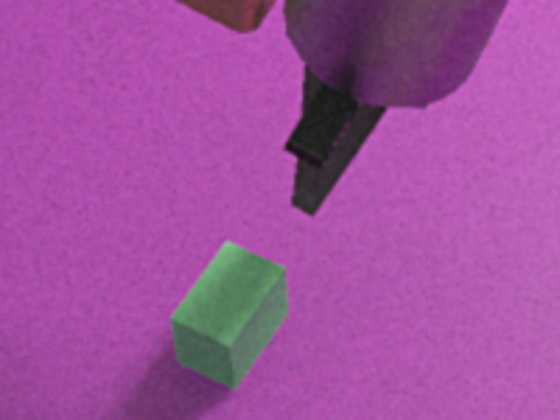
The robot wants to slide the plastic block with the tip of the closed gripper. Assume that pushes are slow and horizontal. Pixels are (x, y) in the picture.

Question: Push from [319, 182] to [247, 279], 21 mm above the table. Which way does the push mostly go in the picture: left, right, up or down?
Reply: down

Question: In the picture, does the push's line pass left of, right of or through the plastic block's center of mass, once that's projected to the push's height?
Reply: Through it

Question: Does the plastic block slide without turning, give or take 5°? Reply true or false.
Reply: true
